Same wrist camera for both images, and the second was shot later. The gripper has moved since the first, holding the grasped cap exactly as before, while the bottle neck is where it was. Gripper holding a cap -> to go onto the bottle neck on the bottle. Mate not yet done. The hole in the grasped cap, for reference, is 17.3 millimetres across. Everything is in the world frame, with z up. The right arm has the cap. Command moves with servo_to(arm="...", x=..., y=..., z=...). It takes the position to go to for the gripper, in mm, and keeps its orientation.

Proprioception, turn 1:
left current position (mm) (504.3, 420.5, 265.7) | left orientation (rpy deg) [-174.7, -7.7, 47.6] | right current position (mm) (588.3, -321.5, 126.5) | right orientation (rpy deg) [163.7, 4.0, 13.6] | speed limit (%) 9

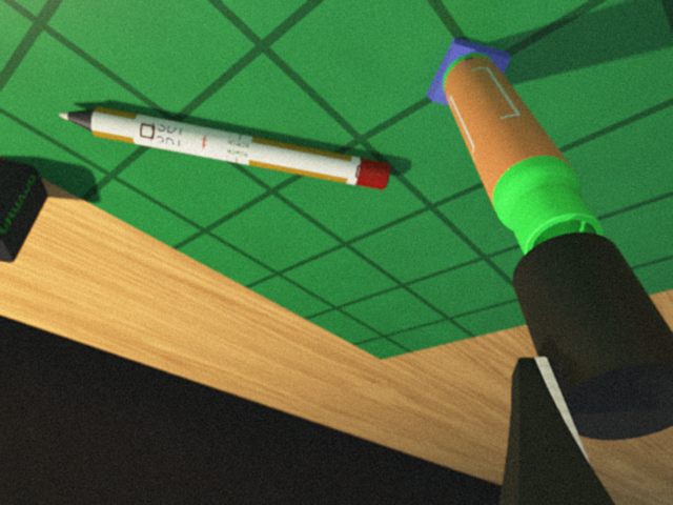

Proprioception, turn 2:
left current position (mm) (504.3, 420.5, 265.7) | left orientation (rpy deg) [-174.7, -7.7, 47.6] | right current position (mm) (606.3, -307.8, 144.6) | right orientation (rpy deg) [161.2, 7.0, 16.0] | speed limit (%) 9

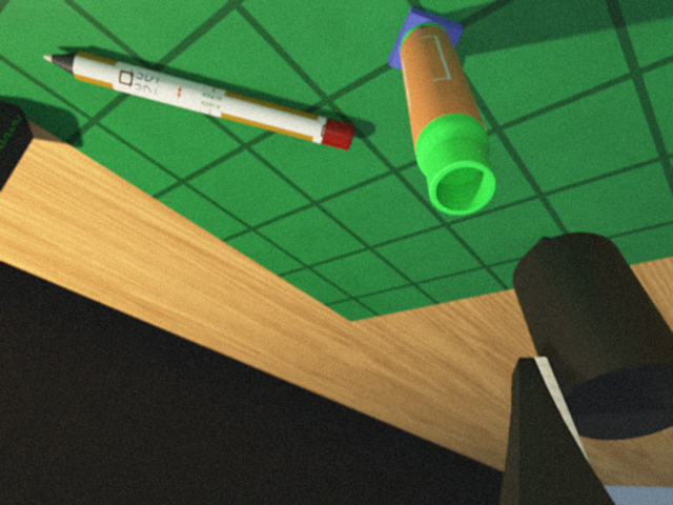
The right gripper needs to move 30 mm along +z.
servo_to(arm="right", x=606.3, y=-307.8, z=174.6)
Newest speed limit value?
9%
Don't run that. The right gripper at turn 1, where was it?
(588.3, -321.5, 126.5)
